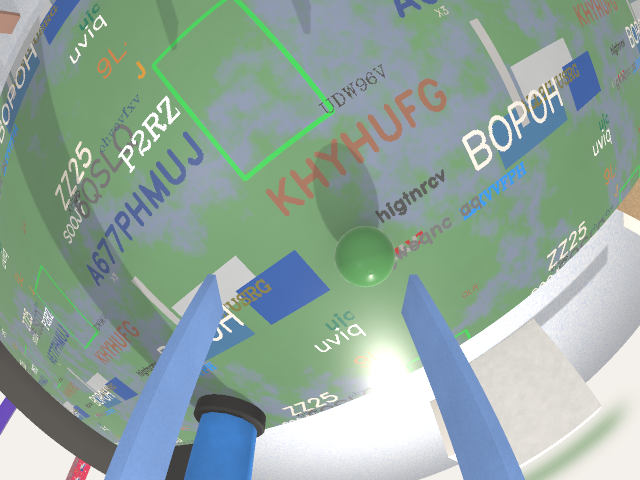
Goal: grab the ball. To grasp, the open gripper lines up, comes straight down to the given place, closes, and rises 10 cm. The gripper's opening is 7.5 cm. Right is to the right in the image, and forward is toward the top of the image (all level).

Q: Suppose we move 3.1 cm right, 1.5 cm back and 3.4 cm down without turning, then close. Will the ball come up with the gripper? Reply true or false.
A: false
